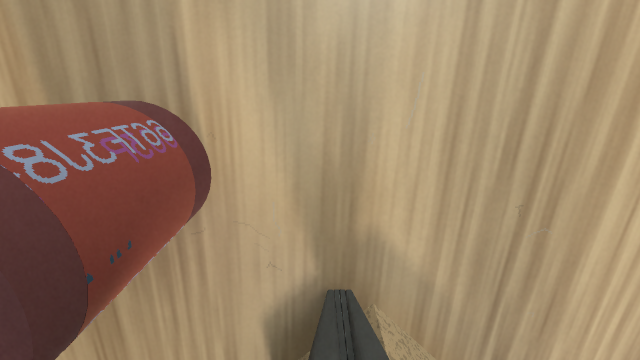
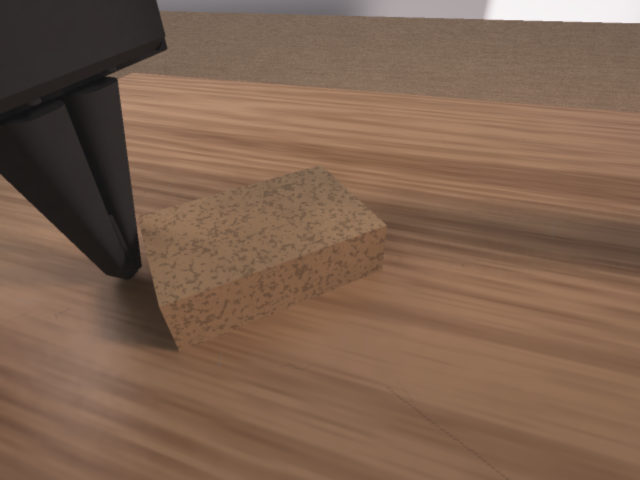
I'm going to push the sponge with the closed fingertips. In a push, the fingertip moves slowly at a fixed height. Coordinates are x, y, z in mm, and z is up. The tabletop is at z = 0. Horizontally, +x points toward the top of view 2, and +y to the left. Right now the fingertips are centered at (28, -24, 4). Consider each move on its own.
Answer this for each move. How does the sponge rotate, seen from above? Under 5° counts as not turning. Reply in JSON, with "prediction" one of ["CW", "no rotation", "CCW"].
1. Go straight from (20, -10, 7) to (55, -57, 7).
{"prediction": "CW"}
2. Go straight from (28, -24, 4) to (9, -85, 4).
{"prediction": "CCW"}
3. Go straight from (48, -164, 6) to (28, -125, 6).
{"prediction": "CW"}
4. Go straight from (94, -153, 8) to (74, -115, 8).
{"prediction": "CCW"}
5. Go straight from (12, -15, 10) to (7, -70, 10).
{"prediction": "CCW"}
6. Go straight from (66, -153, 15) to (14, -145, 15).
{"prediction": "CW"}
